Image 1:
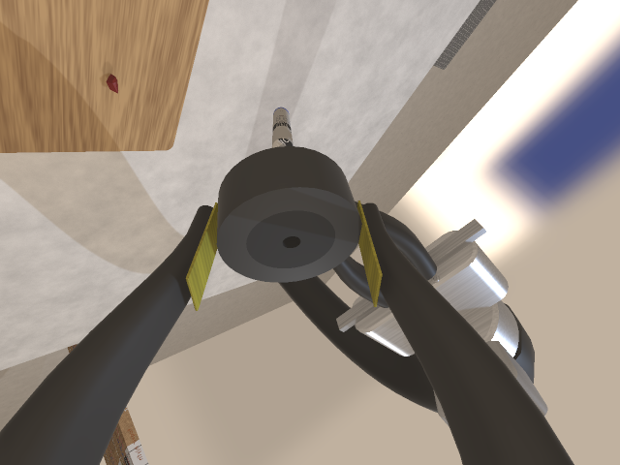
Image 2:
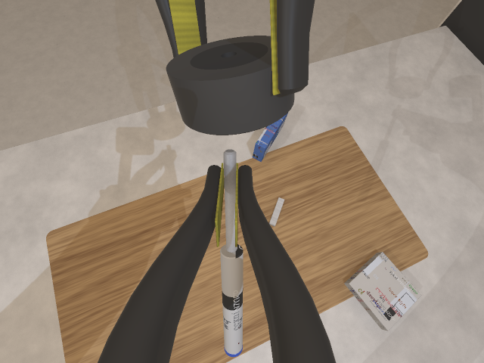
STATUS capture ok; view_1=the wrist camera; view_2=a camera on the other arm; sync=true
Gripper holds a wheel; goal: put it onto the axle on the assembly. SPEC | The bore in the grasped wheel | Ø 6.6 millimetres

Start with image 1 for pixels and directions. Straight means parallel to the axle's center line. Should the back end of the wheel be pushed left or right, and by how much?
Left, 5°
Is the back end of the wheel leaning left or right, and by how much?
Right, 5°
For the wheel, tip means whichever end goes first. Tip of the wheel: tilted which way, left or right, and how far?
5° to the left
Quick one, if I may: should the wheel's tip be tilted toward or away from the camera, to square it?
Away
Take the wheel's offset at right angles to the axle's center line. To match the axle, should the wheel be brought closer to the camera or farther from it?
Farther
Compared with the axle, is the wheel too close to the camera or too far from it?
Too close
